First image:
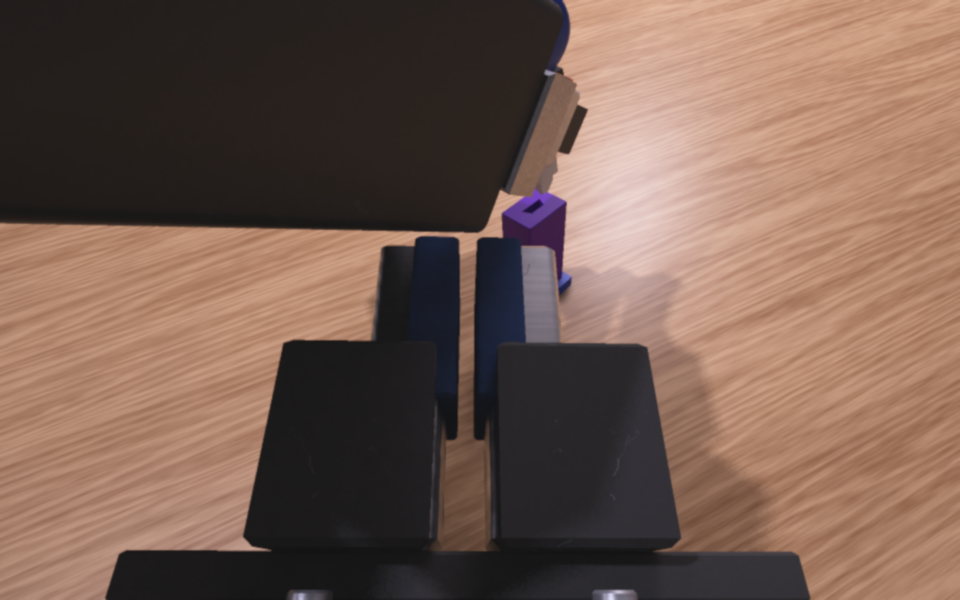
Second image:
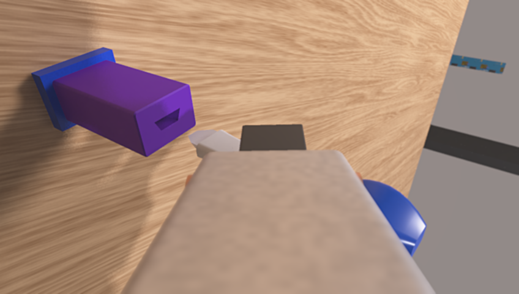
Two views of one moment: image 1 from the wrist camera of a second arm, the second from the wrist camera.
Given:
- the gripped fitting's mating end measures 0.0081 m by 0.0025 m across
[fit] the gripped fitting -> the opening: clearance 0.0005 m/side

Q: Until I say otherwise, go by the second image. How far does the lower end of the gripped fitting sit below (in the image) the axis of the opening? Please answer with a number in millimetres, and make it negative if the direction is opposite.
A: 1.4
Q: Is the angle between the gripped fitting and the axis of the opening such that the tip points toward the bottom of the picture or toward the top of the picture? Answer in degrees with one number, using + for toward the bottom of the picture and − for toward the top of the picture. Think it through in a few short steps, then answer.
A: Tip at (192, 134)
50 mm back along its center line: (356, 212)
If it were straight, that would be at (363, 201)
The difference has a component of 12.6 px toward the bottom of the picture
At about 4.78 px/mm, that's 12.6 / 4.78 = 2.6 mm
Its back end leans asin(2.6 / 50) = 3° that way, so its tip points toward the top of the picture
=> -3
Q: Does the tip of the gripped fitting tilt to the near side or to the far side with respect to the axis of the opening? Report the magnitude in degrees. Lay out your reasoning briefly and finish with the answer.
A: Tip at (192, 134)
50 mm back along its center line: (356, 212)
If it were straight, that would be at (363, 201)
The difference has a component of 2.5 px to the near side
At about 1.07 px/mm, that's 2.5 / 1.07 = 2.3 mm
Its back end leans asin(2.3 / 50) = 3° that way, so its tip points to the far side
=> Far side, 3°
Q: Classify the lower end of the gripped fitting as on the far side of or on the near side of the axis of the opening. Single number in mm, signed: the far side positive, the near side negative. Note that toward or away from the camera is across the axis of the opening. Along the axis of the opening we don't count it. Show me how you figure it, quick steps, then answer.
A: The second image: tip at (192, 134), opening at (168, 120)
The first image: tip at (544, 192), opening at (534, 207)
Let g be the gap along the axis, d the offset away from the second image's camera, and s the offset downward in the second image
s ≈ 1.4 mm
In the second image it looks 7.5 mm out along the axis: 0.72 g + 0.7 d - 0.01 s = 7.5
In the first image it looks 3.6 mm across the axis (right is positive): 0.99 d + 0.11 s = 3.6
Solving: g = 7.1 mm, d = 3.5 mm
=> 3.5
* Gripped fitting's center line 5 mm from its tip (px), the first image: (544, 180)
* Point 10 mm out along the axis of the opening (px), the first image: (534, 183)
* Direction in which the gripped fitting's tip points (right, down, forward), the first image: [0.12, 0.62, 0.78]
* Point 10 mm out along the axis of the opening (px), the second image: (194, 130)
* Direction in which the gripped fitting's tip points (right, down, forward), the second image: [-0.77, -0.34, 0.54]
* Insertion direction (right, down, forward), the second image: [-0.82, -0.30, 0.50]
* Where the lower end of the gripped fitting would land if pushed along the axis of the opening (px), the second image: (174, 127)
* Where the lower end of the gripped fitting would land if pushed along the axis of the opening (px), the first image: (544, 208)
